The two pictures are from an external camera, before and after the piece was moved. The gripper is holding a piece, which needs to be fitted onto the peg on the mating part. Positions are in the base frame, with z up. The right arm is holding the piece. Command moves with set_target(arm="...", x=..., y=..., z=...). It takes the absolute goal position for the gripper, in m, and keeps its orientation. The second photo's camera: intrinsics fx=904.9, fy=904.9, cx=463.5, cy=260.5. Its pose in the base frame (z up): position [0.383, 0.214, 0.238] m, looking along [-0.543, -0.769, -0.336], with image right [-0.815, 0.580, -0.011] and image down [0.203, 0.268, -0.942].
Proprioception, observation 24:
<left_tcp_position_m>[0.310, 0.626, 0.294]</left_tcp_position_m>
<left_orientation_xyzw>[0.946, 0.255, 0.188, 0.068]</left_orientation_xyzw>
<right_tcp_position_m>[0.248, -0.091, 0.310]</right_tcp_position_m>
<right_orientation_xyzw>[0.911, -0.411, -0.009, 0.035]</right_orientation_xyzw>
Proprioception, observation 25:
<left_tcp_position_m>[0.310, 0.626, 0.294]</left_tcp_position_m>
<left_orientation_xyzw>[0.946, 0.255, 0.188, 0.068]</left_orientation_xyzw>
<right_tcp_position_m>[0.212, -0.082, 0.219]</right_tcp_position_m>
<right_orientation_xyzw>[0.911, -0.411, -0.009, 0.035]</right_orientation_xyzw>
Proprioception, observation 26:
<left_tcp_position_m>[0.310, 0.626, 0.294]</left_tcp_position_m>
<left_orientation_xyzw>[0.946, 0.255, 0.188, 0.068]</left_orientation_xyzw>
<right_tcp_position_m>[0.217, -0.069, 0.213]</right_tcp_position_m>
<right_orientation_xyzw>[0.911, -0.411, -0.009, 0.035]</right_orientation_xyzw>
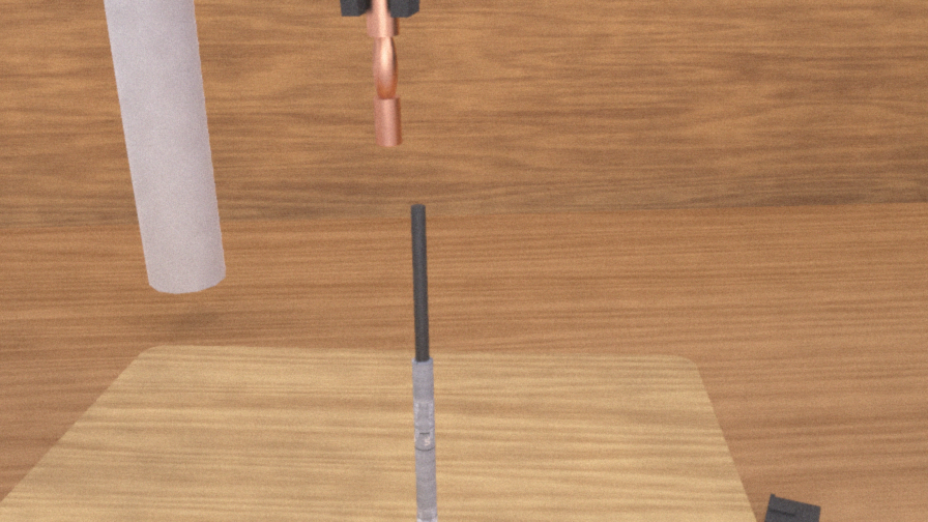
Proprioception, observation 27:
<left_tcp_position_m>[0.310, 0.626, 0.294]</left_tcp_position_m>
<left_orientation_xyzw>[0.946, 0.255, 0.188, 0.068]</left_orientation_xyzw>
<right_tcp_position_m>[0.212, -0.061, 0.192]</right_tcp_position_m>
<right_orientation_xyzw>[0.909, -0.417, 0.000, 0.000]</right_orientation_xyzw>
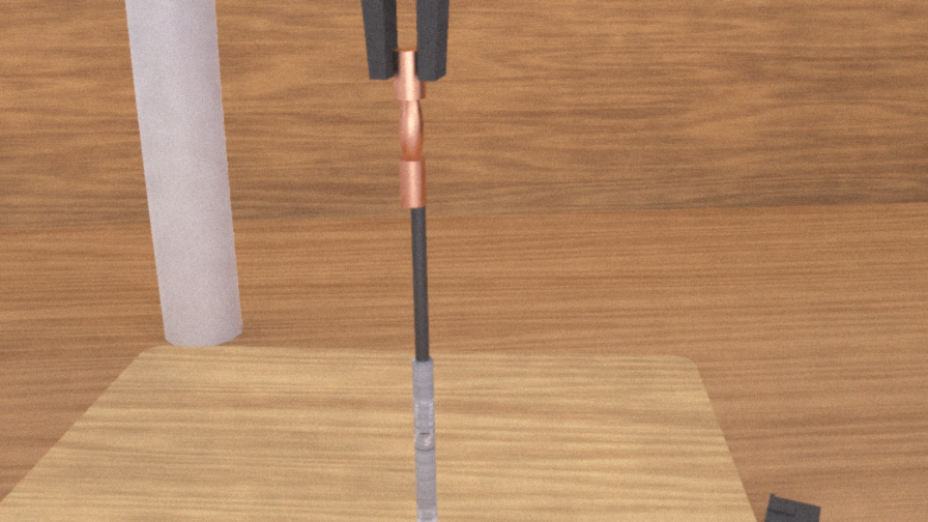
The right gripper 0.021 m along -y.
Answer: set_target(arm="right", x=0.212, y=-0.082, z=0.192)
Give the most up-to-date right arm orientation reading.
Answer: [0.909, -0.417, 0.000, 0.000]
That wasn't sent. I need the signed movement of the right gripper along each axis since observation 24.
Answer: [-0.036, 0.030, -0.118]
